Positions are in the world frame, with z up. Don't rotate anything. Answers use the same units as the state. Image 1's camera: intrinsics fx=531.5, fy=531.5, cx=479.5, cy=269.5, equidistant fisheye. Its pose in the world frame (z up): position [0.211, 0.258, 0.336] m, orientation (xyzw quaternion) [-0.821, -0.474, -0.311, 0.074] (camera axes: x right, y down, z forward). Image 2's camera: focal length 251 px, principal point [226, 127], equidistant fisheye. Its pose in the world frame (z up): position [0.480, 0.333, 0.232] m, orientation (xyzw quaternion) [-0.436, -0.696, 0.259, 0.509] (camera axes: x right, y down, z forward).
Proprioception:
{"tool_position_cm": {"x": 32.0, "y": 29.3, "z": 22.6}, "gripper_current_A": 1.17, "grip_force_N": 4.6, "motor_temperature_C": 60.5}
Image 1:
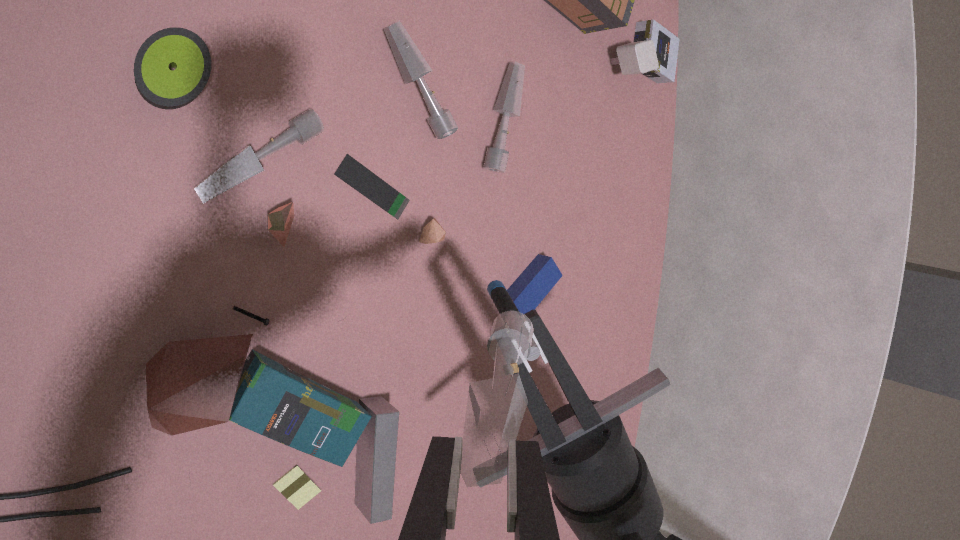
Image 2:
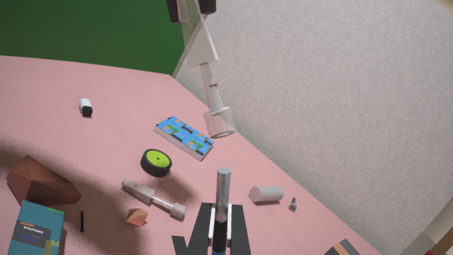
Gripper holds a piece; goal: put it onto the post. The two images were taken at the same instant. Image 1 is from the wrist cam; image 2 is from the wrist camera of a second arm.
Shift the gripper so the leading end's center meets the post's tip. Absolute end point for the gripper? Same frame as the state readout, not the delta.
{"x": 34.5, "y": 30.2, "z": 21.8}

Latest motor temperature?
60.5 C
